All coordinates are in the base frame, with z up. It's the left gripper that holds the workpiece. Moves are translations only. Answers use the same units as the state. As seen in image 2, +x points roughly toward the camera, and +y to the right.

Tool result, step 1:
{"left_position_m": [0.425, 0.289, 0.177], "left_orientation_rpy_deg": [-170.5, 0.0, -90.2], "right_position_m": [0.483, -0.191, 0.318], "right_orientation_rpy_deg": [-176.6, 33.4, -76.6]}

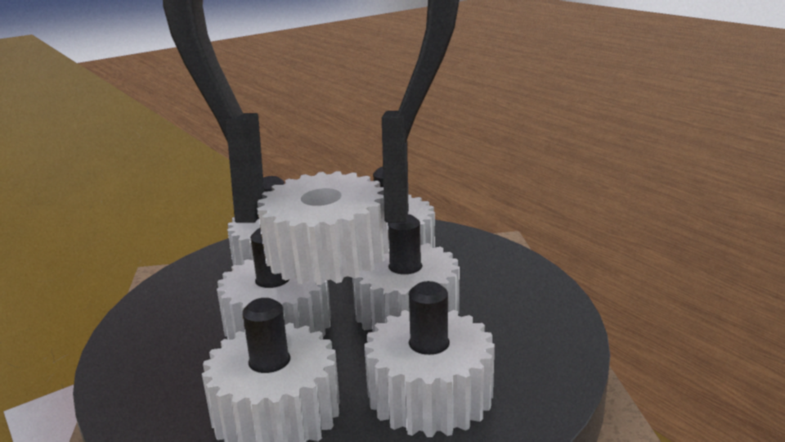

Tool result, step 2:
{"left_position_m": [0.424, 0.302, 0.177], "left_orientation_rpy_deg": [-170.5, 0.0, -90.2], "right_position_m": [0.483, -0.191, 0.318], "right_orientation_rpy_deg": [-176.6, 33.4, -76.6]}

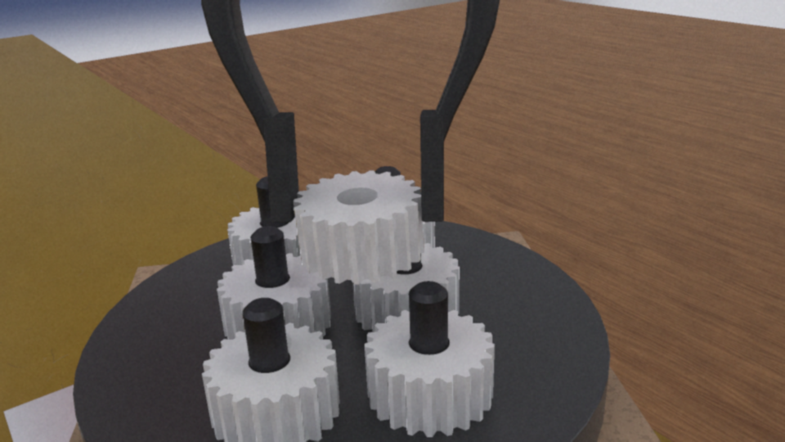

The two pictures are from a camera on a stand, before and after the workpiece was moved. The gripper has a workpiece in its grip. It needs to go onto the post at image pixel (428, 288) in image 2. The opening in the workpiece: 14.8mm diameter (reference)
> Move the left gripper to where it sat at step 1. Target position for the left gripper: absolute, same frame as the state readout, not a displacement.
[0.425, 0.289, 0.177]
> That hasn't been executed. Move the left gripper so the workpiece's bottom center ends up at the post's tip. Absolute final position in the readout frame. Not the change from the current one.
[0.446, 0.327, 0.174]
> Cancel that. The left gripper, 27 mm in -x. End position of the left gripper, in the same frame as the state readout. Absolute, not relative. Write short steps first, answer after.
Now at [0.424, 0.302, 0.177]
Move by [-0.027, 0.000, 0.000]
x: 0.424 - 0.027 = 0.397
y: 0.302 + 0.000 = 0.302
z: 0.177 + 0.000 = 0.177
So: [0.397, 0.302, 0.177]
